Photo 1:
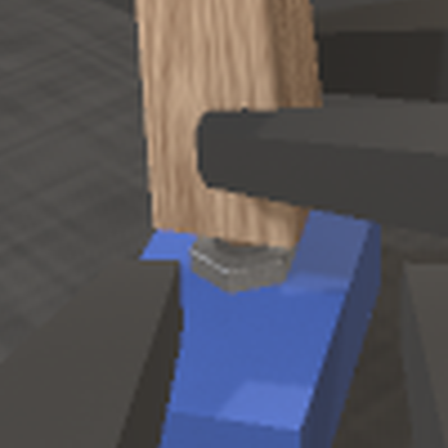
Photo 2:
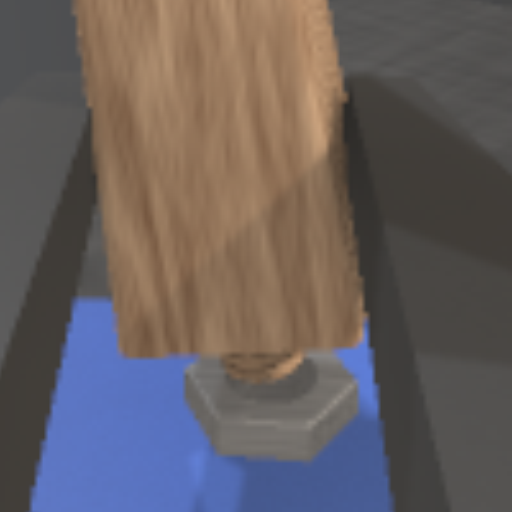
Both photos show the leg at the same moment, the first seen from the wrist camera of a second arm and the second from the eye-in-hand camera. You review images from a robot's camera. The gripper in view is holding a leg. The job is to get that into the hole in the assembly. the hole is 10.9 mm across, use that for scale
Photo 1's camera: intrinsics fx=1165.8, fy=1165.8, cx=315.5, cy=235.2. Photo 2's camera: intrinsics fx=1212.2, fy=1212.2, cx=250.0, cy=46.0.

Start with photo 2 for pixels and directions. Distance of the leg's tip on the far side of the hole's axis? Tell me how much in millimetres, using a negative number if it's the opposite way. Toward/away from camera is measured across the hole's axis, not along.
-1.1
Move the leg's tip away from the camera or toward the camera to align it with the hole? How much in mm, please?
away, 1.1 mm
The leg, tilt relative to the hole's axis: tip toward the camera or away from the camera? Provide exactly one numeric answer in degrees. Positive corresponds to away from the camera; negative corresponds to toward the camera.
+1
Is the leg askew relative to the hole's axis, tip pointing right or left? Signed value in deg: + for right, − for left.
+9
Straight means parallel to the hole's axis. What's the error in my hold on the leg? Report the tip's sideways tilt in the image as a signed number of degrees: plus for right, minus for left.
9°
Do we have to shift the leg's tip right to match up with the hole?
yes
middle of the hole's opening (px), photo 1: [243, 239]
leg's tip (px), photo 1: [247, 229]
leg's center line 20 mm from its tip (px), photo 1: [238, 144]
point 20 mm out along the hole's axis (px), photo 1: [236, 145]
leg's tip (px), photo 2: [263, 357]
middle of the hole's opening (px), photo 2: [271, 373]
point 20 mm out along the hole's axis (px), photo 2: [275, 221]
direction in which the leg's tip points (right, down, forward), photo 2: [0.14, 0.92, 0.37]
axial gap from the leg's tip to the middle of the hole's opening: 2.9 mm
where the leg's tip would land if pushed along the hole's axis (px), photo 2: [263, 378]
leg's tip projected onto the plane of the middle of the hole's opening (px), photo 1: [248, 242]
